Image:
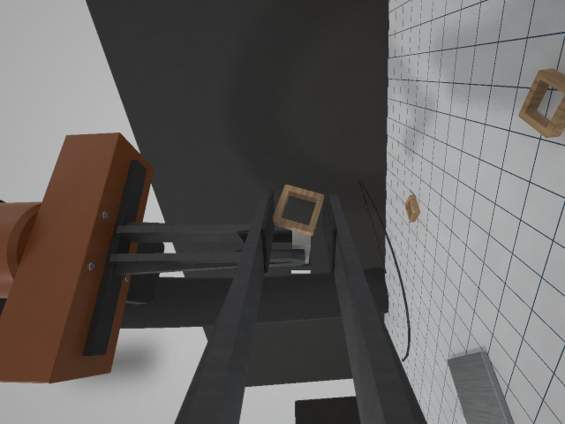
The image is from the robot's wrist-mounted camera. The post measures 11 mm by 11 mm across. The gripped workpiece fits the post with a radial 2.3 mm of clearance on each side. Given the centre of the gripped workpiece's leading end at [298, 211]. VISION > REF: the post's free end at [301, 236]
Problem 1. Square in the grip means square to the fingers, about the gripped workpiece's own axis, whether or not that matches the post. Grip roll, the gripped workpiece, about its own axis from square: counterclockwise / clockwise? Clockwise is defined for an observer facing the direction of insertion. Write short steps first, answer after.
Across its leading end, its midline runs from [279, 206] to [318, 217]
Square in the fingers, that would run from [277, 212] to [319, 211]
So it's rolled about 18° clockwise
Answer: Clockwise
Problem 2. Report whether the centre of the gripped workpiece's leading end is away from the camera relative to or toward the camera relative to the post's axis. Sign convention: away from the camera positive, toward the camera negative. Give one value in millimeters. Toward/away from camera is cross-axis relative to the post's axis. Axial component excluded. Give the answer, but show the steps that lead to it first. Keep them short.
Leading end at [298, 211], post at [301, 236]
Gap along the axis ≈ 23.0 mm
Pushed straight on, it lands at [298, 227]
Its miss has a component of 9.2 px away from the camera
Scale that way ≈ 1.58 px/mm
Offset = 9.2 / 1.58 = 5.8 mm
Answer: 5.8
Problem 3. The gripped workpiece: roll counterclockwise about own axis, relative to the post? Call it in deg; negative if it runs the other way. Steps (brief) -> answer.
Across its leading end, its midline runs from [279, 206] to [318, 217]
Matched to the post, that would run from [277, 212] to [319, 211]
So it's rolled about 18° clockwise
Answer: -18
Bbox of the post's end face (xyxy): [291, 227, 310, 245]
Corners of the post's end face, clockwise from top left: [292, 227], [310, 227], [310, 245], [291, 245]
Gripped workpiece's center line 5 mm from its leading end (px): [298, 208]
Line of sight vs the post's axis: 19°
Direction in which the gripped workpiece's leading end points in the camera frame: [0.04, 0.38, 0.92]
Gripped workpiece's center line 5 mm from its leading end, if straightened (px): [298, 208]
